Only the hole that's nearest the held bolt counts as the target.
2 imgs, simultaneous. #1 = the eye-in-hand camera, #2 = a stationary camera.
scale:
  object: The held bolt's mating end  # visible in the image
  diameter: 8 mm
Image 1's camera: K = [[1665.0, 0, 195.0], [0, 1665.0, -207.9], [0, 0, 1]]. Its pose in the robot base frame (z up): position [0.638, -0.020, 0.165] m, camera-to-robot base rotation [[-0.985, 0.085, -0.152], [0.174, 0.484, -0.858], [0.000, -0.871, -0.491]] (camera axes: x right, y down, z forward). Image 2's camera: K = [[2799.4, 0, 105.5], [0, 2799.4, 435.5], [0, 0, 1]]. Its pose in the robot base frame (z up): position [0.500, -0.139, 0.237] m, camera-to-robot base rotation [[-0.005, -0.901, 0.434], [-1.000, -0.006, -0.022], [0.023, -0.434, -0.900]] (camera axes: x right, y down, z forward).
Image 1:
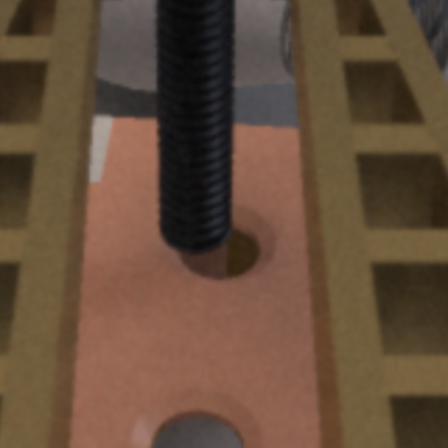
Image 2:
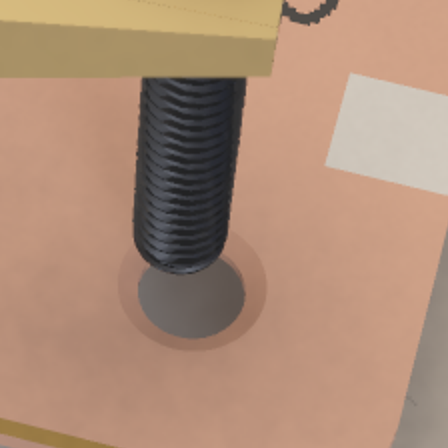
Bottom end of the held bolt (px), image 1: (195, 230)
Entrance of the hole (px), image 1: (219, 241)
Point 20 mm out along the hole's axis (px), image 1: (220, 98)
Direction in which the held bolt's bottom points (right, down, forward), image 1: [0.00, 0.87, 0.49]
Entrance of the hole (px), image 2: (192, 284)
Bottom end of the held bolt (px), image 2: (179, 235)
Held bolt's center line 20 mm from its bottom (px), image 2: (191, 103)
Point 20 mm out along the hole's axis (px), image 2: (205, 158)
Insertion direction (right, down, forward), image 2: [-0.02, 0.43, 0.90]
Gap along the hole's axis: 3.3 mm
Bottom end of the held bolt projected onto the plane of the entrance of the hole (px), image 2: (177, 255)
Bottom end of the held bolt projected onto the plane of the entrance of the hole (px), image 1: (195, 252)
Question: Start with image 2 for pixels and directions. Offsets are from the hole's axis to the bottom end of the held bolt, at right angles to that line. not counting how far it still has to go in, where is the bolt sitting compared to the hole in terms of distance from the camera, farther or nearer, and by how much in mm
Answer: farther, 2.7 mm
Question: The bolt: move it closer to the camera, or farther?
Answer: Closer
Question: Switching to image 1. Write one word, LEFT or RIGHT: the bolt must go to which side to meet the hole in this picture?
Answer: RIGHT
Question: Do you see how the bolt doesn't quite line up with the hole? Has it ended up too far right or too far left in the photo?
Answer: It's ended up too far left.
